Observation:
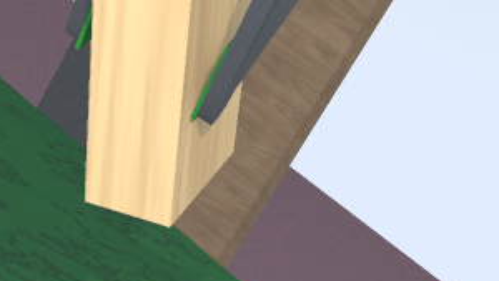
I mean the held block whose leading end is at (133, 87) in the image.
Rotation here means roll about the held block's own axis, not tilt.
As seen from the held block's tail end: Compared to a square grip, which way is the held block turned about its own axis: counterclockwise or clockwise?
clockwise
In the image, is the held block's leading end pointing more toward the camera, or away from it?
toward
